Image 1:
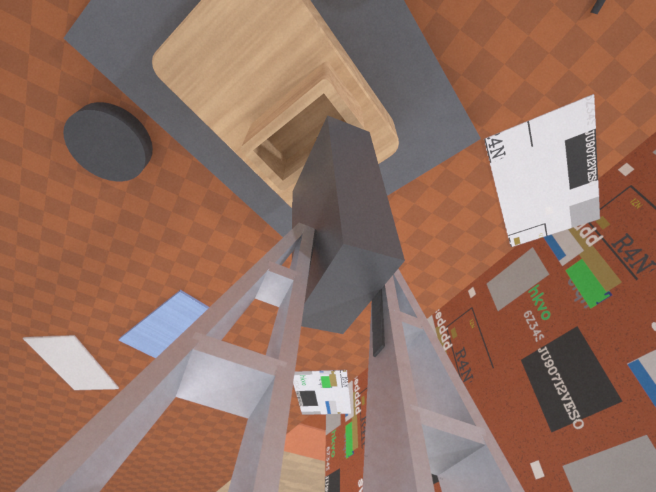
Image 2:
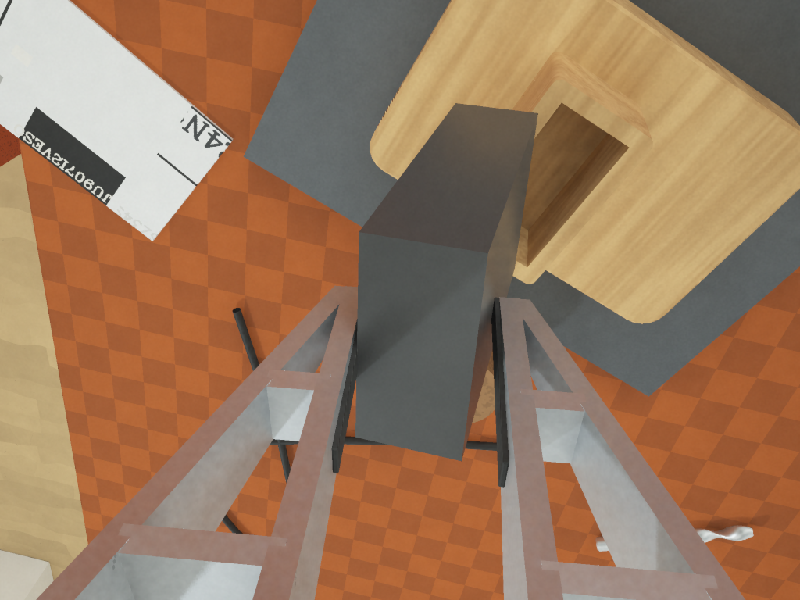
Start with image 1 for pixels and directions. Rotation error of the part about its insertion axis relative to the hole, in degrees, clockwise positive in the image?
-28
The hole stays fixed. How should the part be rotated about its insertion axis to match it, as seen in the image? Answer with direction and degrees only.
clockwise 28 degrees
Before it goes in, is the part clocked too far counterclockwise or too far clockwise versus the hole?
counterclockwise
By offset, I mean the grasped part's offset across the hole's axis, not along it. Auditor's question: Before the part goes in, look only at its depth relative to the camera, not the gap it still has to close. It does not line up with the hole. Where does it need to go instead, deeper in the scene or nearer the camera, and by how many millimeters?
Nearer the camera, 5.5 mm
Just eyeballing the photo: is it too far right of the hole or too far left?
It's too far right.
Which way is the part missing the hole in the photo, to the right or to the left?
It's missing it to the right.
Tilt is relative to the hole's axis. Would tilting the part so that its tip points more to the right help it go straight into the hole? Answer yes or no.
yes
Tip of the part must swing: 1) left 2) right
2
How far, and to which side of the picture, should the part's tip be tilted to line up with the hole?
5° to the right
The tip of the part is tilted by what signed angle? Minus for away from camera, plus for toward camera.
+4°
